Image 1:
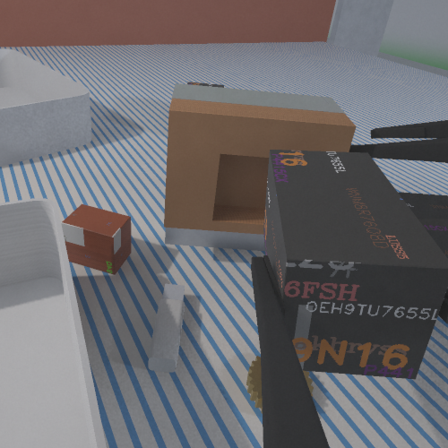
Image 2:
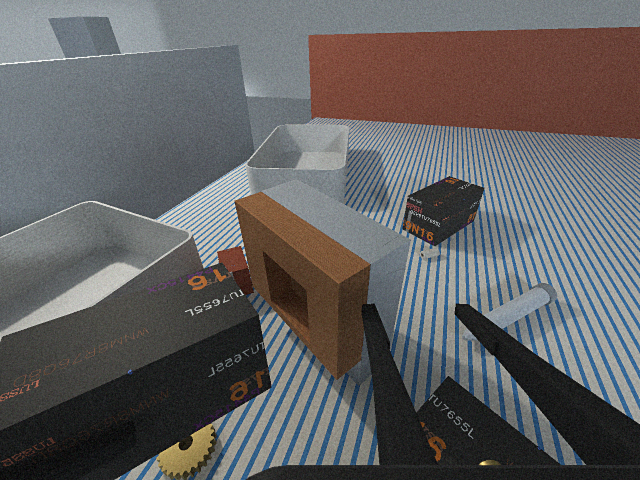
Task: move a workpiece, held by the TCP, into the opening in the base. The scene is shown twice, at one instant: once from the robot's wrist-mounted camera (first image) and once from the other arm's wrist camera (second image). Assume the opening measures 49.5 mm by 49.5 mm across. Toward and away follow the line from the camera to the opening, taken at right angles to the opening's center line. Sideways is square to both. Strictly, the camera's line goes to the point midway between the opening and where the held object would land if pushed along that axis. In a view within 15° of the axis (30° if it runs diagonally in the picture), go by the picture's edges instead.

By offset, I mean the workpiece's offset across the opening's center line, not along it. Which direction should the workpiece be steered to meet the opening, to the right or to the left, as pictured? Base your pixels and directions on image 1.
It should be steered to the left.
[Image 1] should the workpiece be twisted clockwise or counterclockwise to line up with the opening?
clockwise
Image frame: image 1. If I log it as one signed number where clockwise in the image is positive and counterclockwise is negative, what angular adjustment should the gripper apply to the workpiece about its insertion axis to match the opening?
5°
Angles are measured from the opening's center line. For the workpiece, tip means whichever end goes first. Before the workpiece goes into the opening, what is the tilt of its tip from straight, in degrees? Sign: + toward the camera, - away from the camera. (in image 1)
-5°
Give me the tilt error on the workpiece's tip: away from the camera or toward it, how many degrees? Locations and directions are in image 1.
Away from the camera, 5°
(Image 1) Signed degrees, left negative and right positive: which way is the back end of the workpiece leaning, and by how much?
-3°
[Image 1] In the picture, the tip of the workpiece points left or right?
right
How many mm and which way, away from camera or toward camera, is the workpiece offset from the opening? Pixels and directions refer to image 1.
12.4 mm toward the camera.
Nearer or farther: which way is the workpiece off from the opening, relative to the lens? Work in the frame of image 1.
Nearer
